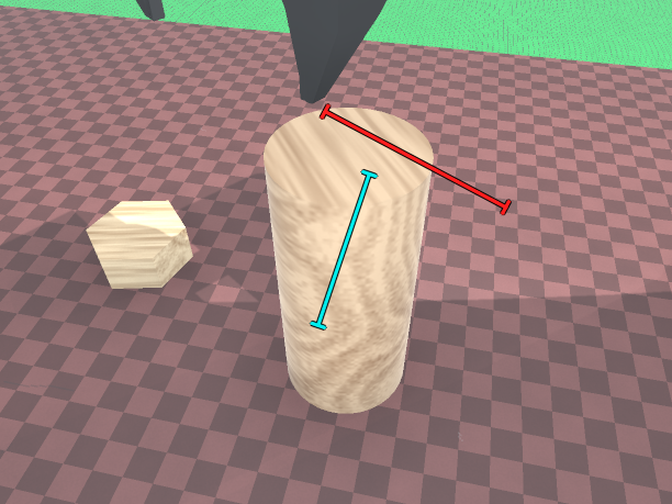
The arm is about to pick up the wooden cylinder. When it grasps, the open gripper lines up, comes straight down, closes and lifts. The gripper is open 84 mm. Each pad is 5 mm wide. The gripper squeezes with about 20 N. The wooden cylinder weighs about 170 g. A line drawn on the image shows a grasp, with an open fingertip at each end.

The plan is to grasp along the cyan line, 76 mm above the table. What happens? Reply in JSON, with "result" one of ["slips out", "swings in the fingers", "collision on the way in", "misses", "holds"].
{"result": "holds"}
